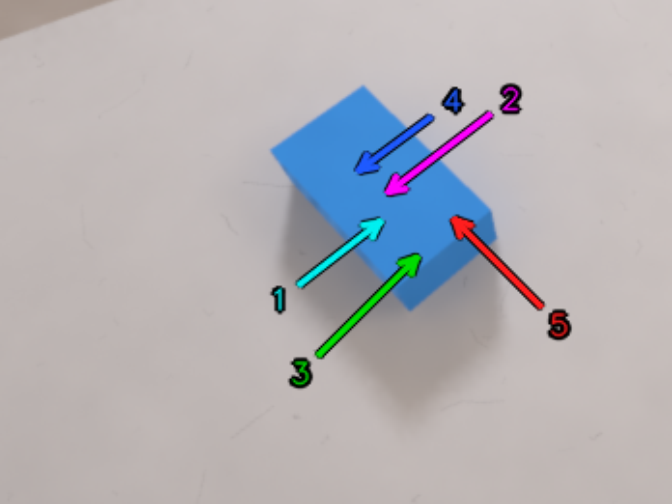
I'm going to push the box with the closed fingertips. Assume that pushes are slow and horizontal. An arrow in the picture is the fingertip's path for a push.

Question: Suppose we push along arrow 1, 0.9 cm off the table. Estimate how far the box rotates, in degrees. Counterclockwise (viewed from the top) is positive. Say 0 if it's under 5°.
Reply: 18
